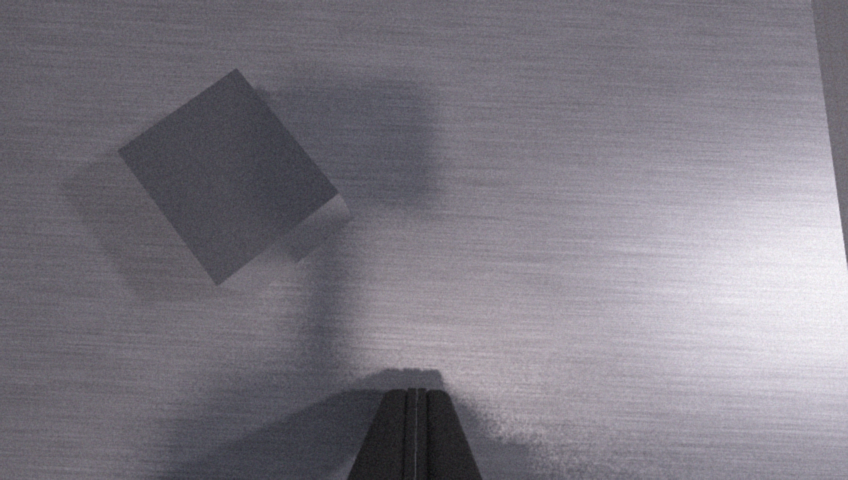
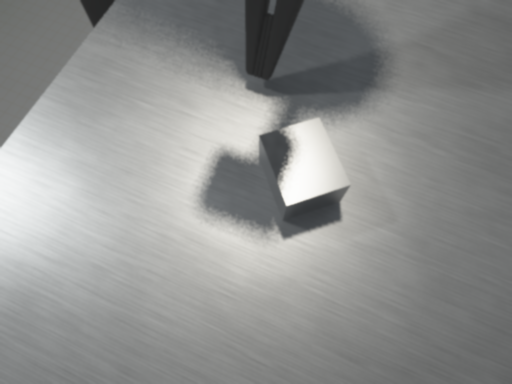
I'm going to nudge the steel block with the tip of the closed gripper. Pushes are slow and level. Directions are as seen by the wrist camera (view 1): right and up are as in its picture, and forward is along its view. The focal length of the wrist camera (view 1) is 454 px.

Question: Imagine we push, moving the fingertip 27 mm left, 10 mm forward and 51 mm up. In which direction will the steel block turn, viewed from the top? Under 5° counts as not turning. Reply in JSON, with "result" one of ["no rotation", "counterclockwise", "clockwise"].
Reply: {"result": "counterclockwise"}

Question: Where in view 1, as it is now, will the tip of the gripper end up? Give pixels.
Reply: (310, 185)

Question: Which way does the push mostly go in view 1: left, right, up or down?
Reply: up

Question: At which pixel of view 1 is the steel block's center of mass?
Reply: (246, 188)

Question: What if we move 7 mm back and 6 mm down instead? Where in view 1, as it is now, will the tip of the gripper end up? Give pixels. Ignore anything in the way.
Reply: (418, 435)
